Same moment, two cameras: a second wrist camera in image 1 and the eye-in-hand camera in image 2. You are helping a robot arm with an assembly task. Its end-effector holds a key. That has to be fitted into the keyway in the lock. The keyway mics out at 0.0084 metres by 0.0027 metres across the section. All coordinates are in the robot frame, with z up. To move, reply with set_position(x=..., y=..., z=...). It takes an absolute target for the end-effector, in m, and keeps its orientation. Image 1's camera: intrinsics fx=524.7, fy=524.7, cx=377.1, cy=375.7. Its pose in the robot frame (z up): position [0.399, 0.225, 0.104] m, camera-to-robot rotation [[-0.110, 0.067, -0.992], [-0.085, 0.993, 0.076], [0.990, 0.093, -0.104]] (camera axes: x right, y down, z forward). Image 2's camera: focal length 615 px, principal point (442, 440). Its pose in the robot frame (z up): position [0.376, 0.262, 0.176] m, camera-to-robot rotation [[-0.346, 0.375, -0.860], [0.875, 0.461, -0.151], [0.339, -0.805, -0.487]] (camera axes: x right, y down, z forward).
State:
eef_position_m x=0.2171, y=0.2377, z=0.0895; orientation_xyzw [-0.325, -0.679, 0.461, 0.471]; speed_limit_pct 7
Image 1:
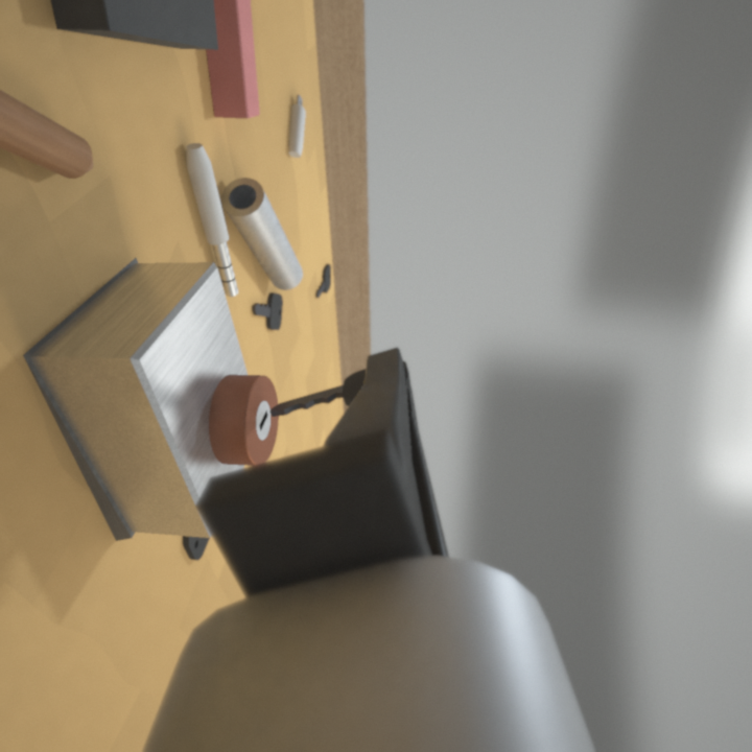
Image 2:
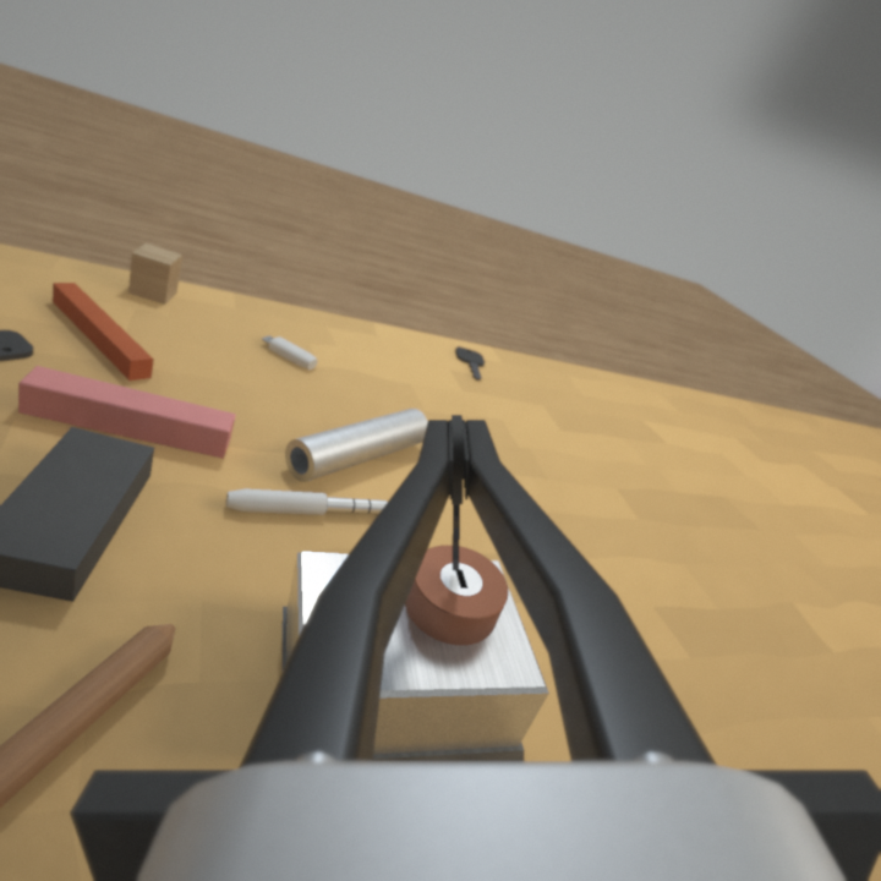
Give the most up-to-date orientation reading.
[-0.325, -0.679, 0.461, 0.471]
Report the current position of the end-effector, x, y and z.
x=0.2171, y=0.2377, z=0.0895
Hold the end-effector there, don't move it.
set_position(x=0.2171, y=0.2377, z=0.0895)
